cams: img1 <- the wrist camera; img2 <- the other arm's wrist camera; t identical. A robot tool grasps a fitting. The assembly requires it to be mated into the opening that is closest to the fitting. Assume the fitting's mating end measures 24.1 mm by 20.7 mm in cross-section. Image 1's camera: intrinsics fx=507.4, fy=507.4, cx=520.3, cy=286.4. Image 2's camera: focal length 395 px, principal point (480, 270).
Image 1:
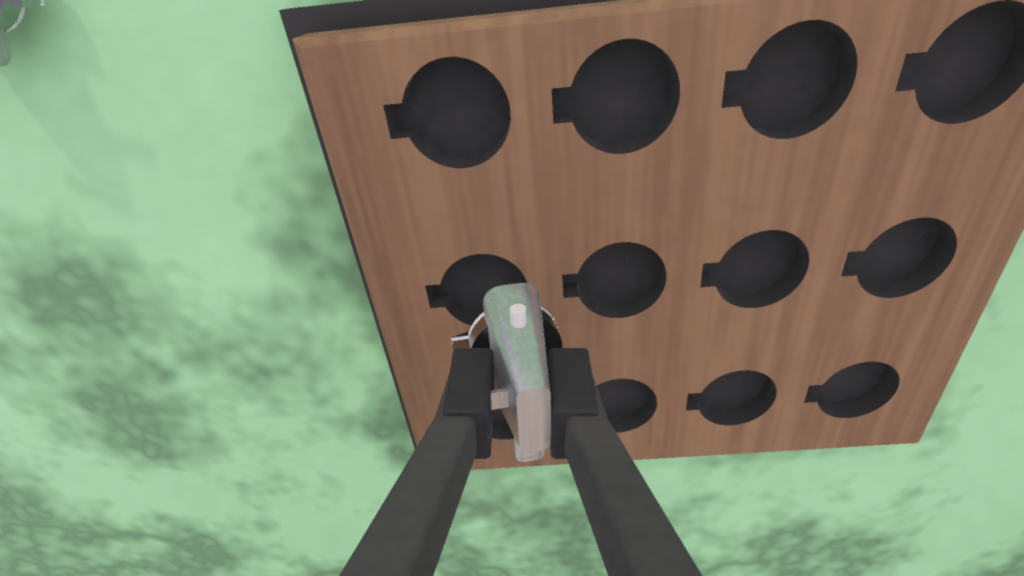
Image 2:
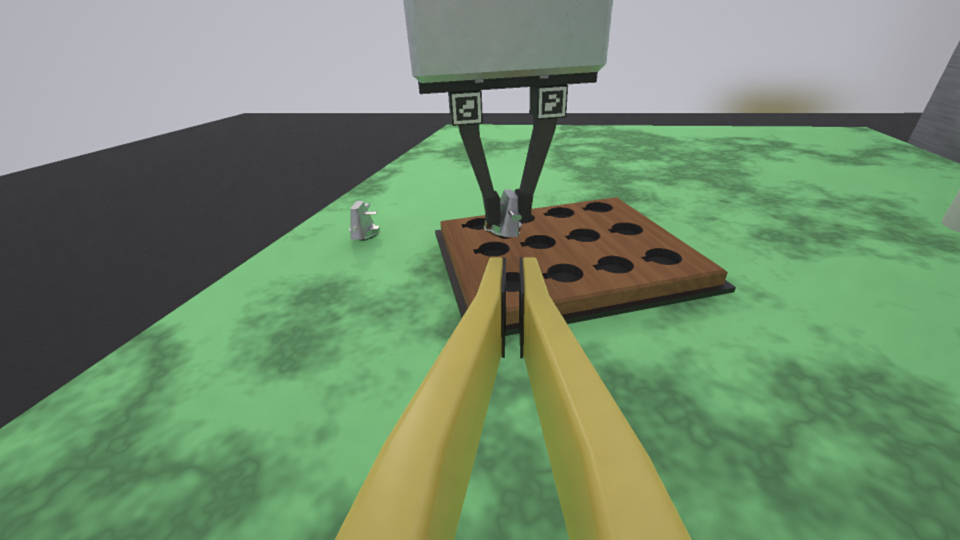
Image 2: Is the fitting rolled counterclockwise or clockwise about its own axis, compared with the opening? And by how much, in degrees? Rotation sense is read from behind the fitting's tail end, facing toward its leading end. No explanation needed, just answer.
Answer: 2.7 degrees clockwise
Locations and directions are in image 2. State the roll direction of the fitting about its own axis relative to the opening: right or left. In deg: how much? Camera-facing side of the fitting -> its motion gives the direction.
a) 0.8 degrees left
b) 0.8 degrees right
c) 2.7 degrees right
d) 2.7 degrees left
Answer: d
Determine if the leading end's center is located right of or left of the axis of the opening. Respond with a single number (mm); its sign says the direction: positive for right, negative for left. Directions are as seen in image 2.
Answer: 7
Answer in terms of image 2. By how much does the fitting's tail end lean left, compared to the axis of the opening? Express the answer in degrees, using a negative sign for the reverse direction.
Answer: -9.7
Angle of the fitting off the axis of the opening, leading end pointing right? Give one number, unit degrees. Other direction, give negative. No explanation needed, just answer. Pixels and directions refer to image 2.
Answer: -9.7
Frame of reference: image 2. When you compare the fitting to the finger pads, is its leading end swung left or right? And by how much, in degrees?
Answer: 9.9 degrees left
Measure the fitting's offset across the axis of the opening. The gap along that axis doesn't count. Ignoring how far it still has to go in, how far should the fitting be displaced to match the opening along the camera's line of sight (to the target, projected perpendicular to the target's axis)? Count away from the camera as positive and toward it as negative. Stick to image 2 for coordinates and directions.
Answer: +2 mm
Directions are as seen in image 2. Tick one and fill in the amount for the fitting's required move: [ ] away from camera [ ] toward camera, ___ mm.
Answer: Away from camera, 2 mm
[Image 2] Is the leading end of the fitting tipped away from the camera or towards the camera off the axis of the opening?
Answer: Towards
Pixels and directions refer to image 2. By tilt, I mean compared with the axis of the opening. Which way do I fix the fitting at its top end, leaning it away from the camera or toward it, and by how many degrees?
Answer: Toward the camera, 2.2°
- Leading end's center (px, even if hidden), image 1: (509, 327)
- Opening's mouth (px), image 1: (484, 292)
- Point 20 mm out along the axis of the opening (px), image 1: (478, 343)
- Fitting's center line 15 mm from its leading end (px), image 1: (520, 369)
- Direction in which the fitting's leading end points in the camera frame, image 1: [-0.17, -0.53, 0.83]
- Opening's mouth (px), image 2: (493, 248)
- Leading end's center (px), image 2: (503, 235)
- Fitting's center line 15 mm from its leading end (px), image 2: (507, 215)
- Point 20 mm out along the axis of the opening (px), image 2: (493, 222)
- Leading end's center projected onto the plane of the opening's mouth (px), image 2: (503, 249)
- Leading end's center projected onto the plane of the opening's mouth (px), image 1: (510, 301)
